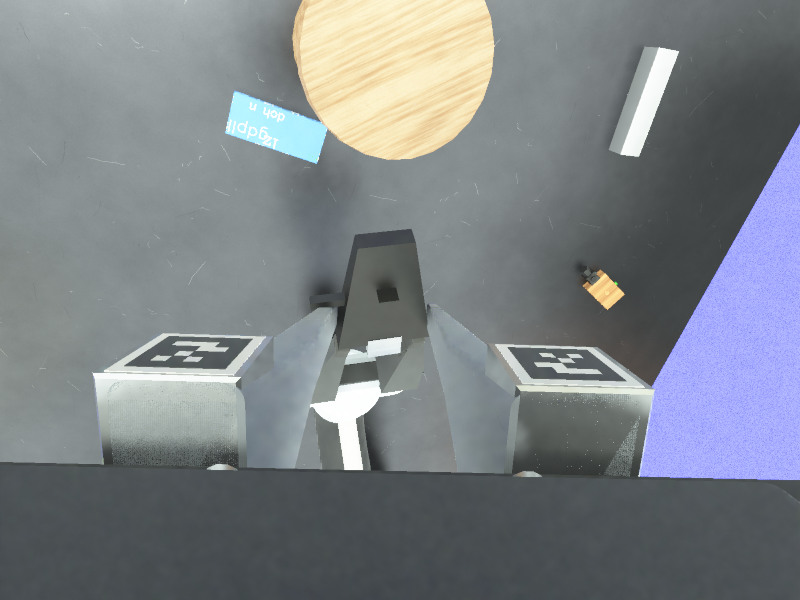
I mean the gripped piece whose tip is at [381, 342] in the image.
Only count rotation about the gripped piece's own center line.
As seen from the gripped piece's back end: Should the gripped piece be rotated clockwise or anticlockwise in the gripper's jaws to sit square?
Clockwise

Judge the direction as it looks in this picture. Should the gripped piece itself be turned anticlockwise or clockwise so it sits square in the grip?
Clockwise

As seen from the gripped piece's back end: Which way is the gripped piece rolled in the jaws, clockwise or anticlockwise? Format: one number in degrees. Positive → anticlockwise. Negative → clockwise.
+11.9

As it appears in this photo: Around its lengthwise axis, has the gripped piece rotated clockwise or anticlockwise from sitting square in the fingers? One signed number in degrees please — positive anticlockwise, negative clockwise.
+11.9
